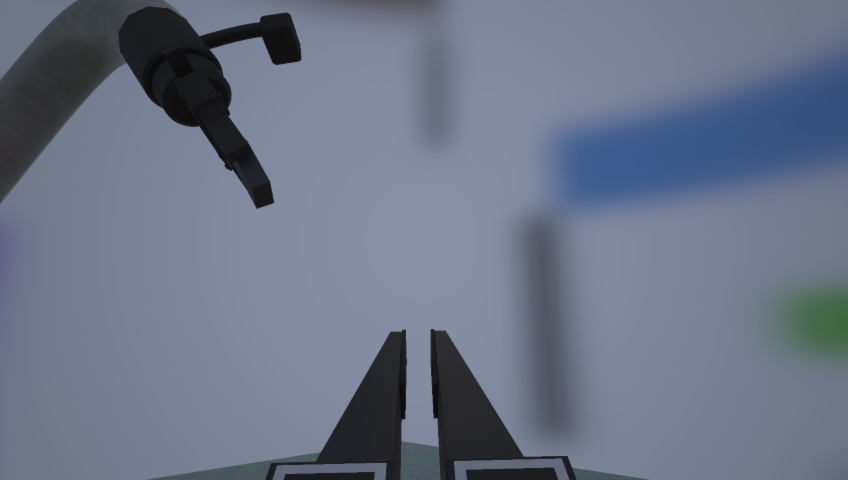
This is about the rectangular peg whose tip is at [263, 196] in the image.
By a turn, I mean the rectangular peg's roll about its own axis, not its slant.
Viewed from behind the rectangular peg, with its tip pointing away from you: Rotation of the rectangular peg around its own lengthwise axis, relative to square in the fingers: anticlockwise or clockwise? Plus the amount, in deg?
10° anticlockwise
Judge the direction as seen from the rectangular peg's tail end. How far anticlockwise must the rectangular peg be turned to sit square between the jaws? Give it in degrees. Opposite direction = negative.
-10
